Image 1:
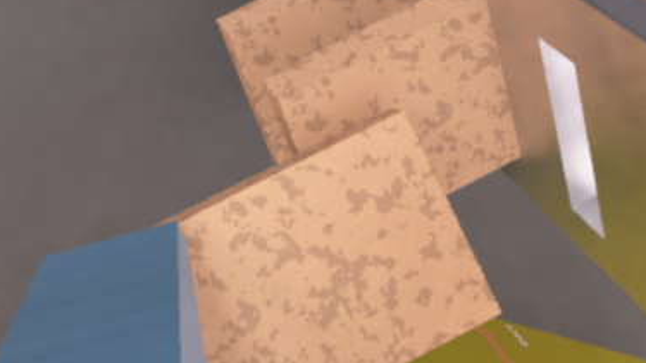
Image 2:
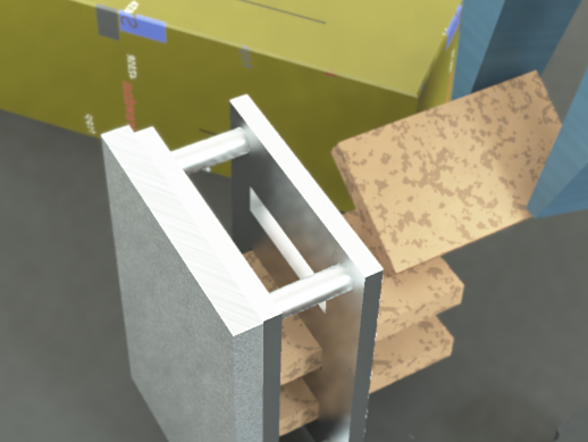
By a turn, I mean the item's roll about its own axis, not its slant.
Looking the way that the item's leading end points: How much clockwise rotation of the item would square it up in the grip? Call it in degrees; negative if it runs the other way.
31

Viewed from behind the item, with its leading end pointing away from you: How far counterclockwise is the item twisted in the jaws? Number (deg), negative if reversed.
31

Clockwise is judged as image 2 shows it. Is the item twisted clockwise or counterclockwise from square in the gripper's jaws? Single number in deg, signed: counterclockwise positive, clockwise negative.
-31

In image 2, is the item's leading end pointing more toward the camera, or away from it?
Toward
